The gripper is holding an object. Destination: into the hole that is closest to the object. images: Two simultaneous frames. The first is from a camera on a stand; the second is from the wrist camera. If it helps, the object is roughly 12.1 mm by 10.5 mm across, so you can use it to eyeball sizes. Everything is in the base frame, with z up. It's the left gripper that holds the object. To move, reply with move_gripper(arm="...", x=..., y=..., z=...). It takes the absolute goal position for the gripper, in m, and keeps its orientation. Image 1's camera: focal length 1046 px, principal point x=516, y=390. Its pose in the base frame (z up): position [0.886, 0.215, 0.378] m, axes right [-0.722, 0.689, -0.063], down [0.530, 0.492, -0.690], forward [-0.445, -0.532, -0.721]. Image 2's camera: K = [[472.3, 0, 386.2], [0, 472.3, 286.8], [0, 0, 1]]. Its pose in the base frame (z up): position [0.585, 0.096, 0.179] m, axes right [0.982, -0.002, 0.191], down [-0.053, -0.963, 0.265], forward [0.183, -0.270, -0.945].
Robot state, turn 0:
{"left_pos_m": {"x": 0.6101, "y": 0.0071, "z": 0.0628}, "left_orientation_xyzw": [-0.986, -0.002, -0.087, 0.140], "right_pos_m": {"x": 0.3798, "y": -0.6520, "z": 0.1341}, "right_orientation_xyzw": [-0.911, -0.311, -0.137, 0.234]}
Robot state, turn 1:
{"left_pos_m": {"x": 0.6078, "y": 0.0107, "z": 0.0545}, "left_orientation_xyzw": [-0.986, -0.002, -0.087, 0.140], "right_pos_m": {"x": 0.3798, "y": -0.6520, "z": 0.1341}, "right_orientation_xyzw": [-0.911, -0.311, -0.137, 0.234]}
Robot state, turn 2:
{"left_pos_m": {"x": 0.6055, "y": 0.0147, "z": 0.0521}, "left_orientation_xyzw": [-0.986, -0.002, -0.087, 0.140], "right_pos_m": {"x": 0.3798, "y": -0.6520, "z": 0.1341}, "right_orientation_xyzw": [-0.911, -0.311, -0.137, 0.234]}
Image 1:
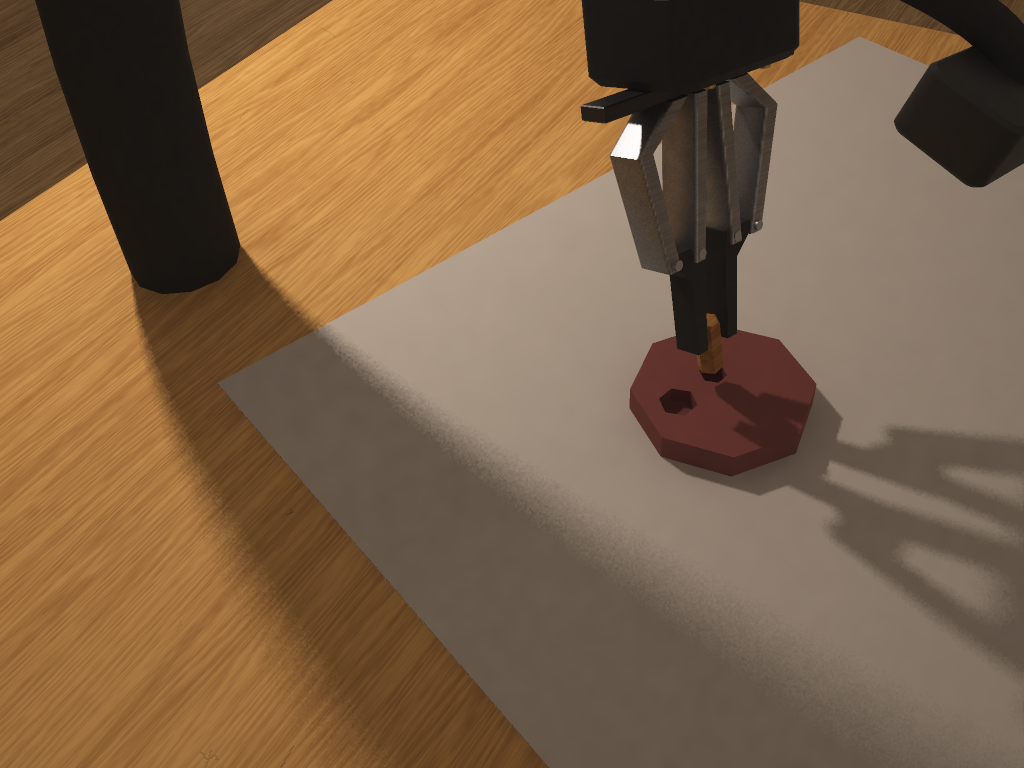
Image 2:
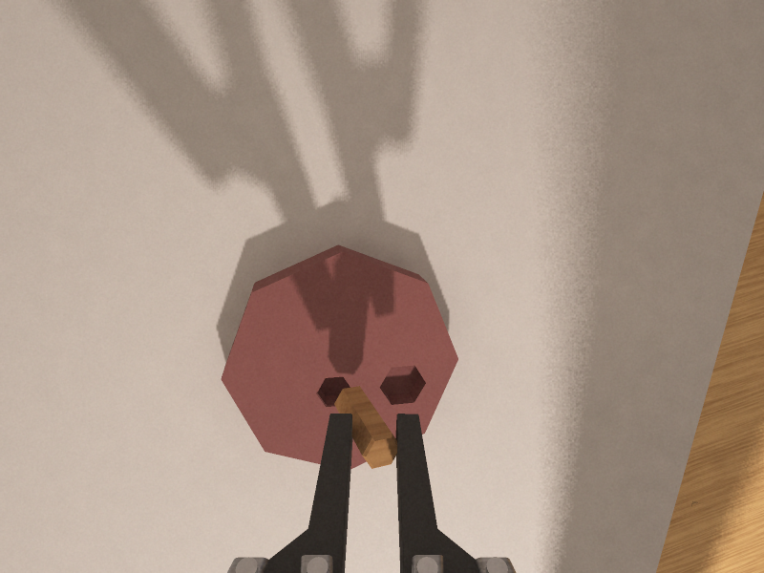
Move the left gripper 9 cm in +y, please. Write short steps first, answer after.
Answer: Now at {"x": 0.6055, "y": 0.0147, "z": 0.0521}
Move by {"x": 0.0000, "y": 0.0900, "z": 0.0000}
x: 0.6055 + 0.0000 = 0.6055
y: 0.0147 + 0.0900 = 0.1047
z: 0.0521 + 0.0000 = 0.0521
So: move_gripper(arm="left", x=0.6055, y=0.1047, z=0.0521)
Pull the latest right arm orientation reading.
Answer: [-0.911, -0.311, -0.137, 0.234]
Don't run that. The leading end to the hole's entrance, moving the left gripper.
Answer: move_gripper(arm="left", x=0.6008, y=0.0135, z=0.0429)
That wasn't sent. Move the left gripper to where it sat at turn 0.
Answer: move_gripper(arm="left", x=0.6101, y=0.0071, z=0.0628)
